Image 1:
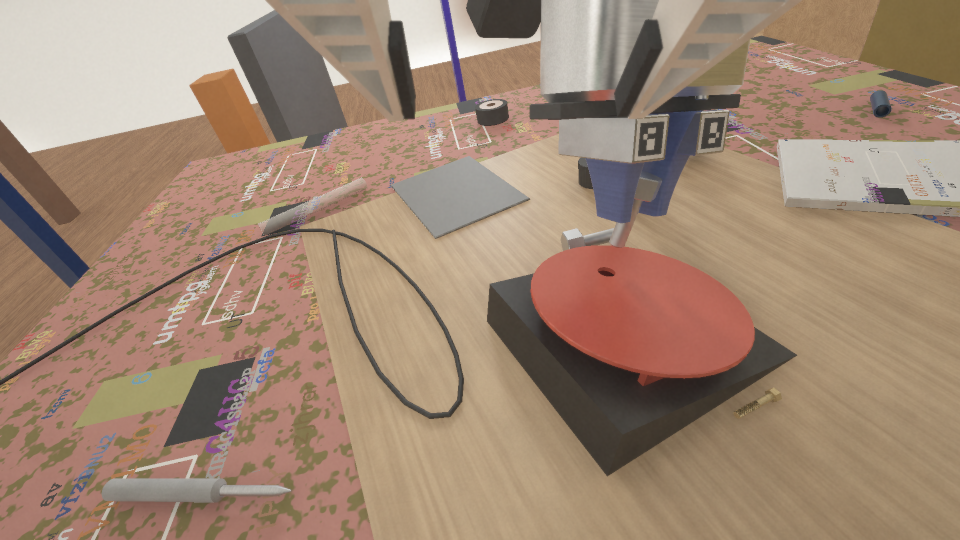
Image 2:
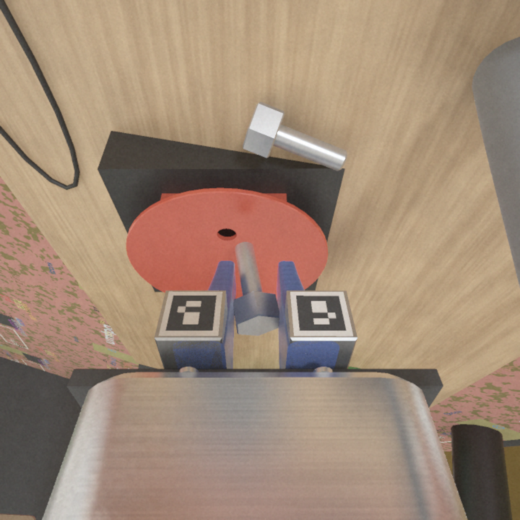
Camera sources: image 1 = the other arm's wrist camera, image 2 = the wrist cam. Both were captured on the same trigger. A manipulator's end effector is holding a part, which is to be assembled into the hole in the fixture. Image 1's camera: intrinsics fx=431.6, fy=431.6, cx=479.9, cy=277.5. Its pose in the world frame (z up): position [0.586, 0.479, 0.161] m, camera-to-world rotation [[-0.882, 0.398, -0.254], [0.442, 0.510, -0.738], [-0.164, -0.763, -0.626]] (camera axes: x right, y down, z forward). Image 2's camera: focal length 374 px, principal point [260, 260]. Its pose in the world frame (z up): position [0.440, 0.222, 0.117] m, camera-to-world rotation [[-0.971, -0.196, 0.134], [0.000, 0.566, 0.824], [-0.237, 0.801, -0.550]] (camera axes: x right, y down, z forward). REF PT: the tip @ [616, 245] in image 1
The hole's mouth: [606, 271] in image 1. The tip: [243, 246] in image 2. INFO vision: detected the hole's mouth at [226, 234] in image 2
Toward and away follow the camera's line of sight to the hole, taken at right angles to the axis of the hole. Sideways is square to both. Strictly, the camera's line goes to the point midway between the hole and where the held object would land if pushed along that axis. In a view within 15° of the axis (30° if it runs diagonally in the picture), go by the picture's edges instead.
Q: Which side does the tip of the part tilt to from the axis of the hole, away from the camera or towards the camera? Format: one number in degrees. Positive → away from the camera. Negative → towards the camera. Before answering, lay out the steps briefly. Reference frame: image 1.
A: If it were straight, the part would be seen about 64° from end-on
It's seen about 71° from end-on
Its back end leans 71 - 64 = 7° away from the camera, so its tip points towards the camera
Final answer: -7
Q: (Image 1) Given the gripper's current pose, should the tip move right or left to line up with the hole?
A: left
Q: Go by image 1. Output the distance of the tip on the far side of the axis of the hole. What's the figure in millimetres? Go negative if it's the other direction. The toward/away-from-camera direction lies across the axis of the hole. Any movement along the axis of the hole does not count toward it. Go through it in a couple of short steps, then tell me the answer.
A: Image 1: tip at [616, 245], hole at [606, 271]
Image 2: tip at [243, 246], hole at [226, 234]
Let g be the gap along the axis, d the offset away from image 1's camera, and s the offset to the right in image 1
s ≈ 1.3 mm
In image 1 it looks 13.6 mm out along the axis: 0.87 g + 0.5 d = 13.6
In image 2 it looks 4.2 mm out along the axis: 0.79 g - 0.47 d + 0.41 s = 4.2
Solving: g = 10.2 mm, d = 9.4 mm
Final answer: 9.4
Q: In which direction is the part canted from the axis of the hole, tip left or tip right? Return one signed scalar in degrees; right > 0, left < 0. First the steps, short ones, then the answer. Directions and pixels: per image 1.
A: Tip at [616, 245]
30 mm back along its center line: [639, 186]
If it were straight, that would be at [631, 187]
The difference has a component of 8.0 px right
At about 2.31 px/mm, that's 8.0 / 2.31 = 3.5 mm
Its back end leans asin(3.5 / 30) = 7° that way, so its tip points left
Final answer: -7
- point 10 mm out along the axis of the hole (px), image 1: [611, 253]
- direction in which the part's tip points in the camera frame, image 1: [-0.20, 0.86, 0.48]
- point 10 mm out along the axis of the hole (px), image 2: [225, 253]
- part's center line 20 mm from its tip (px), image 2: [251, 288]
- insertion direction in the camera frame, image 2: [0.00, -0.82, 0.57]
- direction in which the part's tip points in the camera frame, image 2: [-0.17, -0.81, 0.55]
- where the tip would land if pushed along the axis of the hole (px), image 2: [244, 226]
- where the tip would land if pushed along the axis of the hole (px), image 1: [611, 263]
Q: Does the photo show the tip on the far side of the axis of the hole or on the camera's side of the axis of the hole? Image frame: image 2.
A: camera's side
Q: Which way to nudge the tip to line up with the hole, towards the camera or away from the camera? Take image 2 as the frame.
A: away
